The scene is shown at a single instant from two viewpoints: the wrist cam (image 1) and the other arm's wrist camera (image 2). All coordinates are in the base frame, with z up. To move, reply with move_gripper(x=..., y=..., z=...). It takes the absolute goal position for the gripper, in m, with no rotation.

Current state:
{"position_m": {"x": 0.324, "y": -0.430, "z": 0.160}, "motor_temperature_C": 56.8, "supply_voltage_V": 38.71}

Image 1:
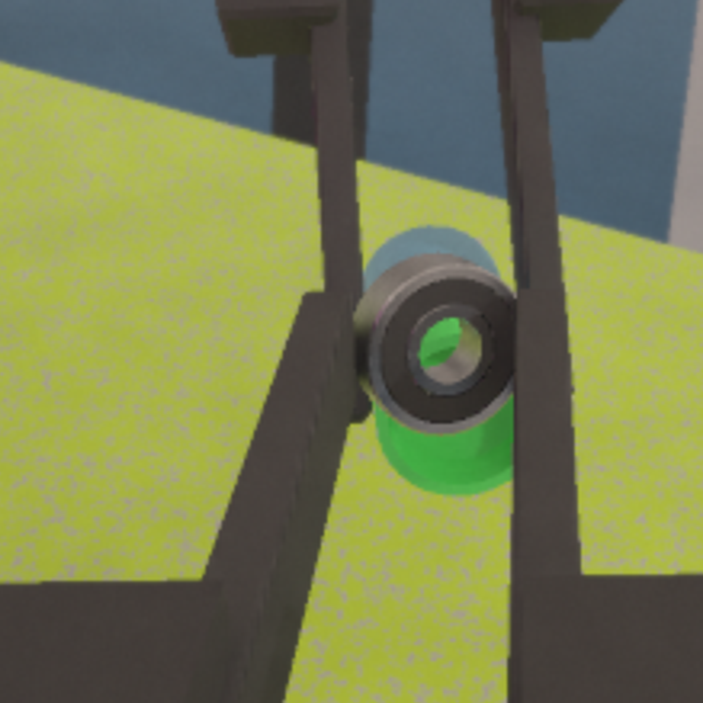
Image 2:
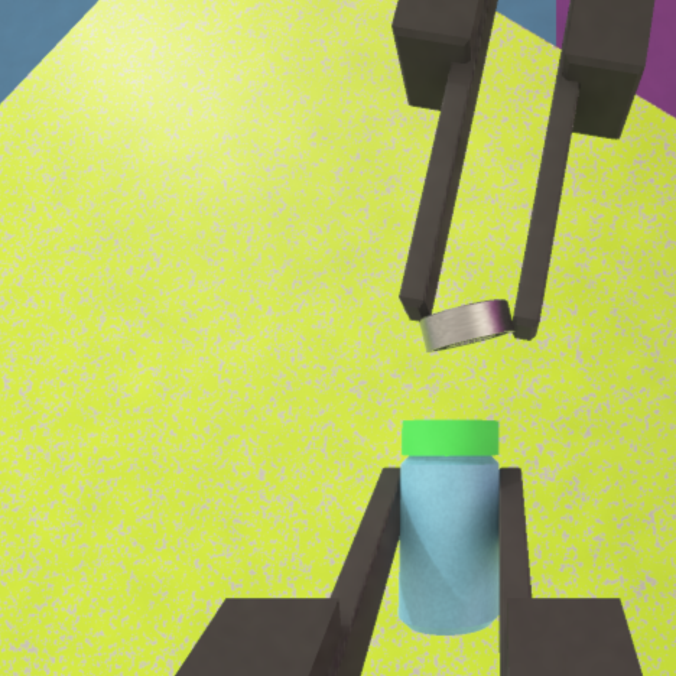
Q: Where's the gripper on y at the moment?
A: -0.430 m

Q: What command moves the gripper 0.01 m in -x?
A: move_gripper(x=0.314, y=-0.430, z=0.160)
